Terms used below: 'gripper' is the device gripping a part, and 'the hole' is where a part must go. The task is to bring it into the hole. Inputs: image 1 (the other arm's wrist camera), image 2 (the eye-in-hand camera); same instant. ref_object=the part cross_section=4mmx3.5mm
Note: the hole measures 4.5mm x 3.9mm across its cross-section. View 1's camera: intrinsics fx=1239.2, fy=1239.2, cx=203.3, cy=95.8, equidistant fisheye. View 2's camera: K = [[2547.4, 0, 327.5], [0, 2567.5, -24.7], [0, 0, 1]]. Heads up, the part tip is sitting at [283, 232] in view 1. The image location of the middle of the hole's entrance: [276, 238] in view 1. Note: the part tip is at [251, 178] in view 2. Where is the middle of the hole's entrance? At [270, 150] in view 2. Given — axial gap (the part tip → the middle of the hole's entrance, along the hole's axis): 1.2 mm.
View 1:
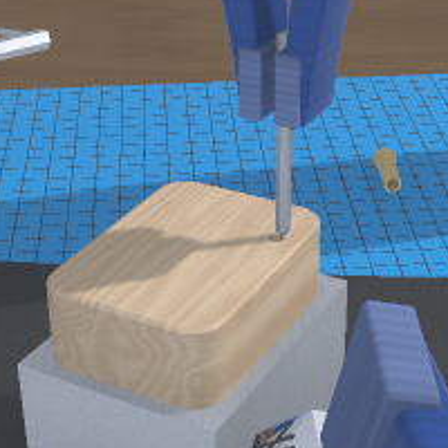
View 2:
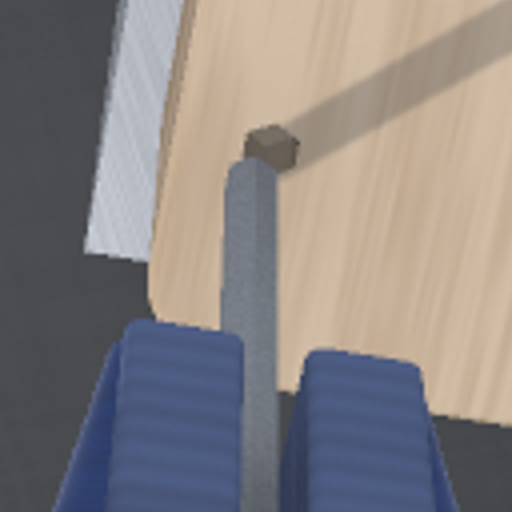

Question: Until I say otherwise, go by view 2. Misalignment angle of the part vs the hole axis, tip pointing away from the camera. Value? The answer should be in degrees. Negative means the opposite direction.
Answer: 0

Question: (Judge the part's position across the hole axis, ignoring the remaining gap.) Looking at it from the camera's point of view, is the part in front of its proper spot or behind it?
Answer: behind

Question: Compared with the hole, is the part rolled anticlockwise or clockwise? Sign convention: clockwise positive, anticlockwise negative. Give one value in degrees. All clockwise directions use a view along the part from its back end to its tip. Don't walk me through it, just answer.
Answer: 0
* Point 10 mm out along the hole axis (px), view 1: [276, 205]
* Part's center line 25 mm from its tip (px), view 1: [283, 149]
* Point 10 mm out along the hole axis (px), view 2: [270, 219]
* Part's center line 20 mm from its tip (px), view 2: [248, 328]
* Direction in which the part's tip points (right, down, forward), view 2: [-0.02, -0.41, 0.91]
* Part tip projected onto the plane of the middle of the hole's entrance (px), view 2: [251, 170]
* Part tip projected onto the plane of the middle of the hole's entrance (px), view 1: [283, 235]

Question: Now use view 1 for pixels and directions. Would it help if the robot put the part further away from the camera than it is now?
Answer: No

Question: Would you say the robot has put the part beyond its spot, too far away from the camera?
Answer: Yes
